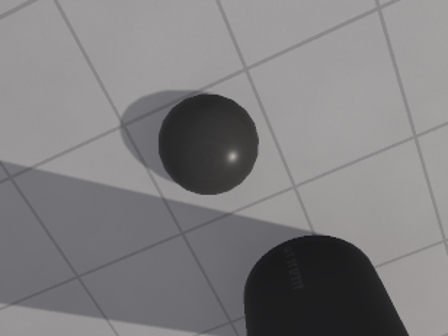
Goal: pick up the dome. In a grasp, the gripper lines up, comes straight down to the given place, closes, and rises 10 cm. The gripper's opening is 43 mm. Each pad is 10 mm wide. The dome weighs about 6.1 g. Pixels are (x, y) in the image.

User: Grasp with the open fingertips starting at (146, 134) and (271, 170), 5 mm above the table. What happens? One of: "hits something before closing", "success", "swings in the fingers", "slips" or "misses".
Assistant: success
